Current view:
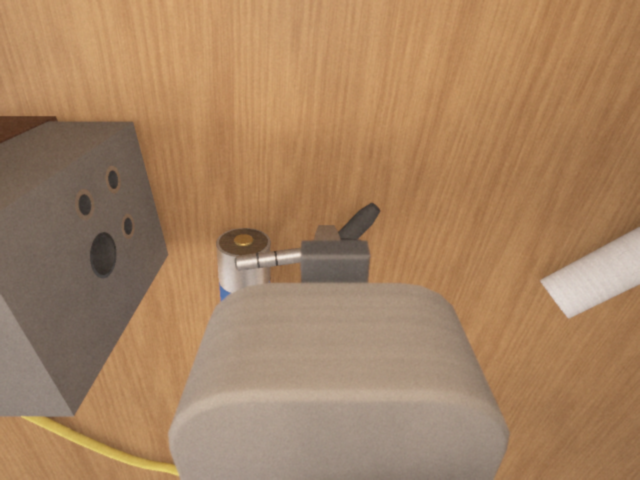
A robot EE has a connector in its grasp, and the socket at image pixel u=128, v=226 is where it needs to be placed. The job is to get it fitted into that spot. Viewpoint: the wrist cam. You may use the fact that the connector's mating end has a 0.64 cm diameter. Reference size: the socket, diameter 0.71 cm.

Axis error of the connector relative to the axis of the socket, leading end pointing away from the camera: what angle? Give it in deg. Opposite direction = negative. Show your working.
If it were straight, the connector would be seen about 77° from end-on
It's seen about 85° from end-on
Its back end leans 85 - 77 = 8° away from the camera, so its leading end points towards the camera
=> -8
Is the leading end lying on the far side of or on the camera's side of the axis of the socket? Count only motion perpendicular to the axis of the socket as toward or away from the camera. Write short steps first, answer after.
Leading end at (235, 263), socket at (128, 226)
Gap along the axis ≈ 42.9 mm
Pushed straight in, it lands at (132, 263)
Its miss has a component of 4.4 px away from the camera
Scale that way ≈ 1.22 px/mm
Offset = 4.4 / 1.22 = 3.6 mm
=> far side
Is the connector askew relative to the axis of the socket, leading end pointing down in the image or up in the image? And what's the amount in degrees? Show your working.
Leading end at (235, 263)
20 mm back along its center line: (283, 257)
If it were straight, that would be at (283, 263)
The difference has a component of 6.2 px up in the image
At about 2.38 px/mm, that's 6.2 / 2.38 = 2.6 mm
Its back end leans asin(2.6 / 20) = 7° that way, so its leading end points down in the image
=> down, 7 degrees
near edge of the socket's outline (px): (123, 225)
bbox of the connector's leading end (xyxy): [234, 258, 236, 269]
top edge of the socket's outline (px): (128, 217)
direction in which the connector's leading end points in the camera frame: [-0.98, 0.13, -0.13]
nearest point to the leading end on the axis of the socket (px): (233, 226)
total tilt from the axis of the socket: 10 degrees
